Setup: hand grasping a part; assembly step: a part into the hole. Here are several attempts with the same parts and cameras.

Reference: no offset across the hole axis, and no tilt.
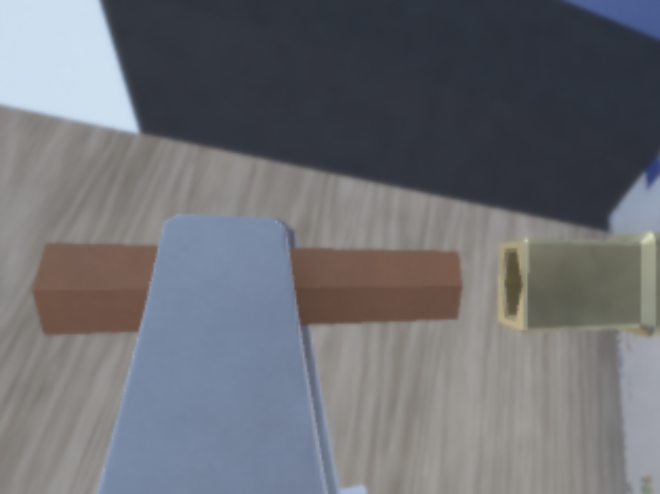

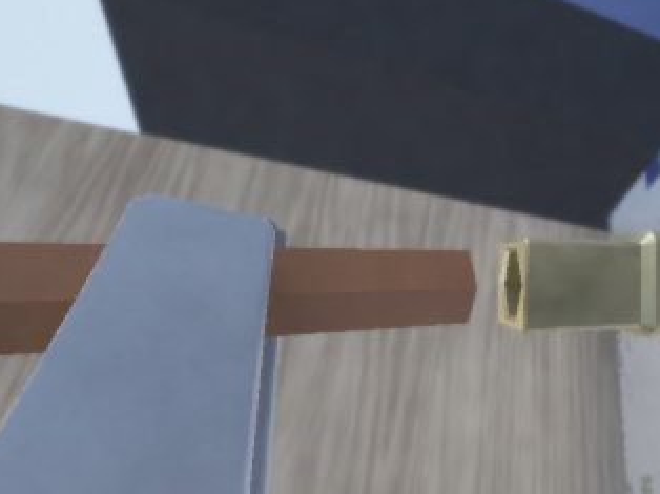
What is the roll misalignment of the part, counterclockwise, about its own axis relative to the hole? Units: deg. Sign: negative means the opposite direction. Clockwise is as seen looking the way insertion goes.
-2
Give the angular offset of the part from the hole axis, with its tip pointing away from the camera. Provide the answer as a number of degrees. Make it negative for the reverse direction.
11
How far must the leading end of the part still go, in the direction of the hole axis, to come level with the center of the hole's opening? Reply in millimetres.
7.7 mm

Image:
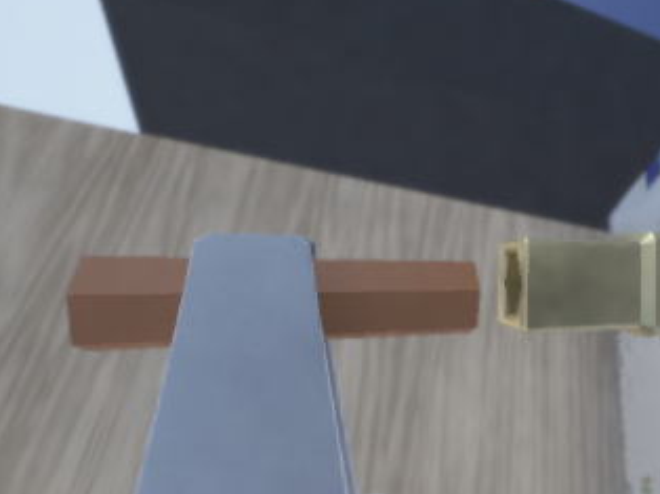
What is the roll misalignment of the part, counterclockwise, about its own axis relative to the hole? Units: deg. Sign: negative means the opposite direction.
14
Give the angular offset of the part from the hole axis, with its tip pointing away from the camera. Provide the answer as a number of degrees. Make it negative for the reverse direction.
0
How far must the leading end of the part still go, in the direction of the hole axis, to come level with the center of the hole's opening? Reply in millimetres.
5.2 mm

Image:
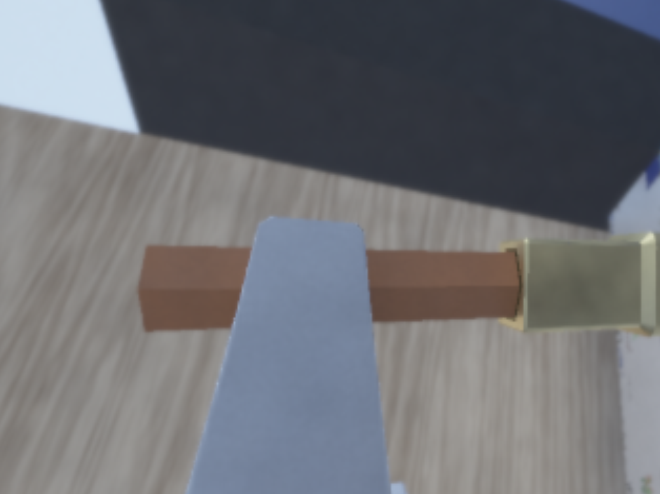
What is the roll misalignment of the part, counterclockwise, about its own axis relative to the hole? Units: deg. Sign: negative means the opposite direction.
0
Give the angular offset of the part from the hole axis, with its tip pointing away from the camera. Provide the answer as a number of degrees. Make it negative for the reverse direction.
0
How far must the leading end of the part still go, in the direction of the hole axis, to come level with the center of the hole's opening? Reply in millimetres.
0.2 mm

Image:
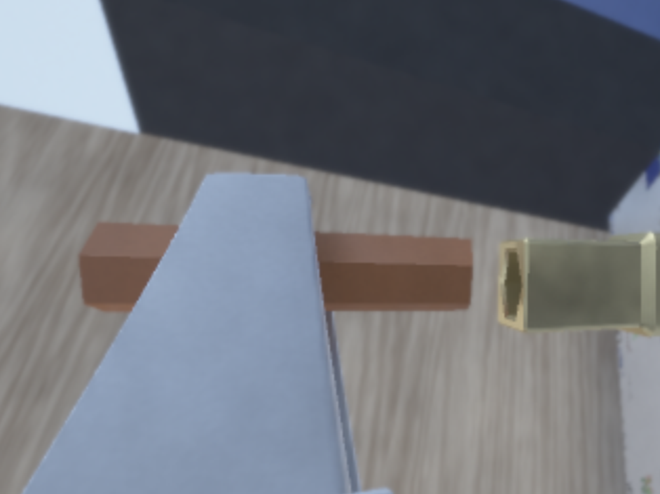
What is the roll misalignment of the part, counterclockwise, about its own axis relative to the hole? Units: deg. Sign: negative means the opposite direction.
15
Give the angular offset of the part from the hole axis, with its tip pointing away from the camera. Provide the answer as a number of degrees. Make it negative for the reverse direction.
-6
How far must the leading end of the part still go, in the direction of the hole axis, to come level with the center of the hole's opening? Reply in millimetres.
5.5 mm

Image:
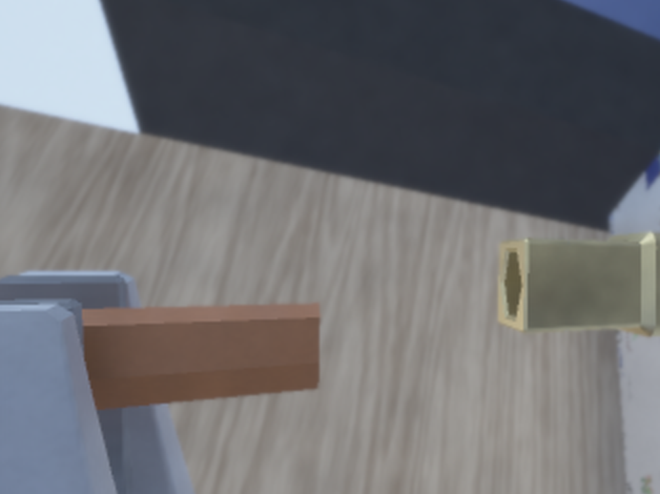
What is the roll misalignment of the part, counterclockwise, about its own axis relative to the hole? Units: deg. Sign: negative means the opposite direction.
-15
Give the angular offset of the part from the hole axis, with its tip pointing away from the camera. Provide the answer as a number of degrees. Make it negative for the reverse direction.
2
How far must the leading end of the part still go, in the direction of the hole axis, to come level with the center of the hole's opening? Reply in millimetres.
23.1 mm

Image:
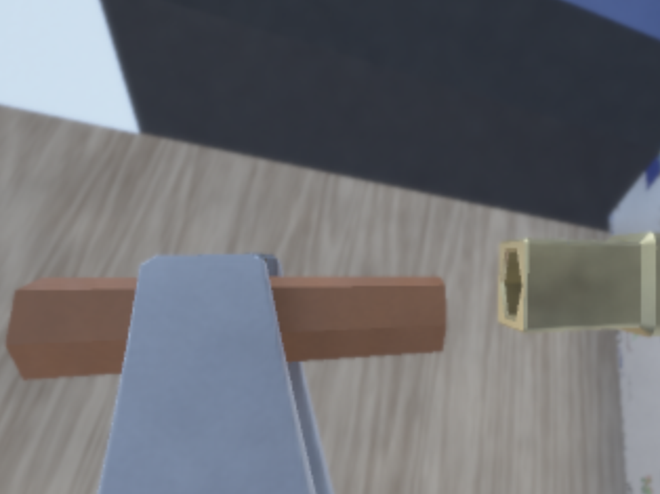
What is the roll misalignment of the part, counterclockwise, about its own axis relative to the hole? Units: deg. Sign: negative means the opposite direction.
-12
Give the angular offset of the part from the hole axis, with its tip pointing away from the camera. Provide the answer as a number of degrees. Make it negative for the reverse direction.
-1
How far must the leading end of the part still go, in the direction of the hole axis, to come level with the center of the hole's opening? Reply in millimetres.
9.2 mm
